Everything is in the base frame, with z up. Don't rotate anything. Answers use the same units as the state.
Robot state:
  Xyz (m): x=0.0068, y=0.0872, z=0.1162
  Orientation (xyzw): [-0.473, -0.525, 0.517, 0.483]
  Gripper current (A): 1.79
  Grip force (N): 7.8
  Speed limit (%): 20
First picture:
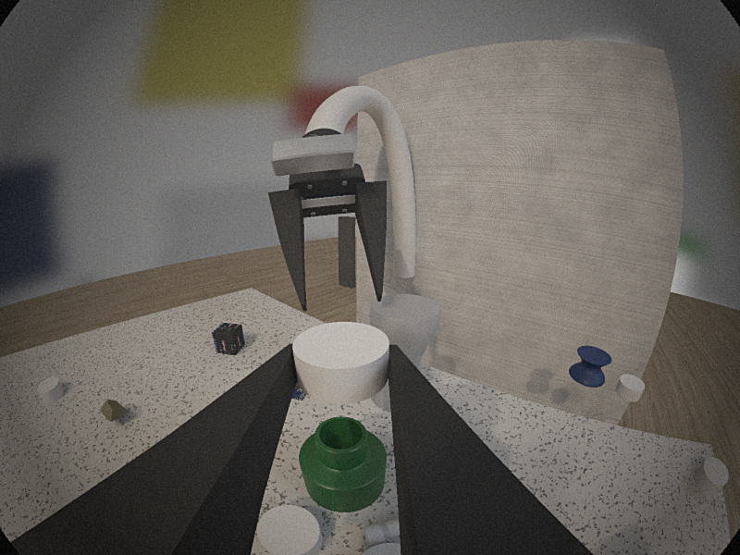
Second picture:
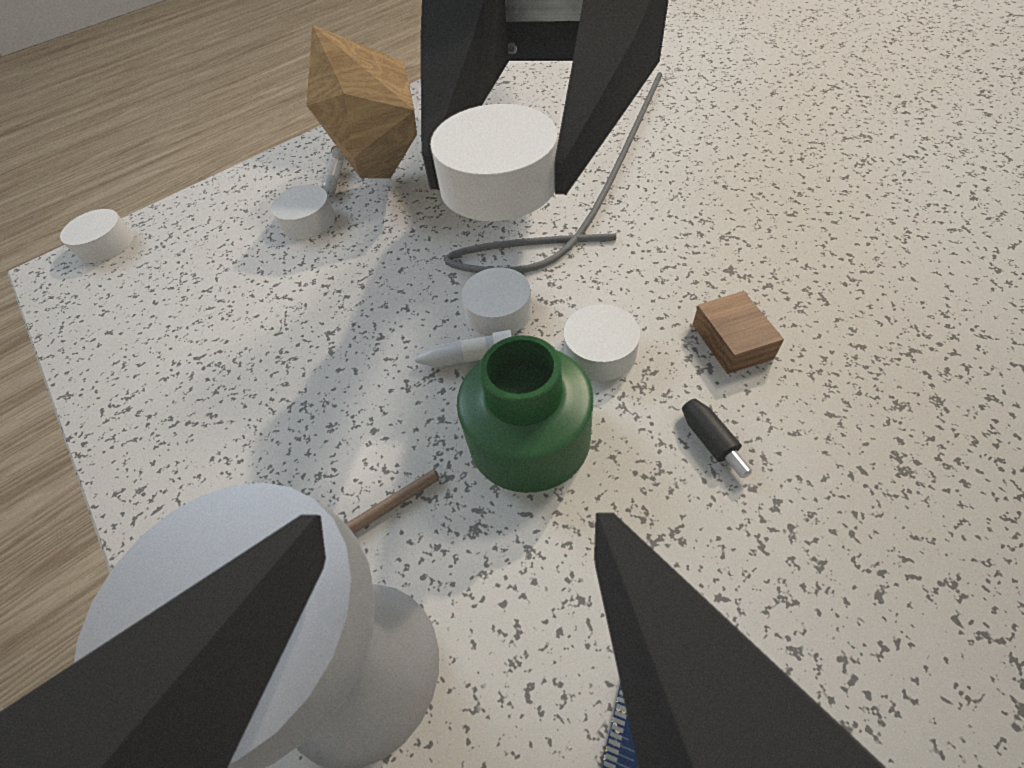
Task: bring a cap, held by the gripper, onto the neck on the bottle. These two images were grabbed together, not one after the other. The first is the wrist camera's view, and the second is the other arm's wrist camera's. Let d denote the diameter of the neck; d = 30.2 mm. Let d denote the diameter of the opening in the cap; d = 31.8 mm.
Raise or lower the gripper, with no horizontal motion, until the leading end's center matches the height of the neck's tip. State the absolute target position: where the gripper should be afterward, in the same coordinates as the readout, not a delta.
x=0.0068, y=0.0872, z=0.0570
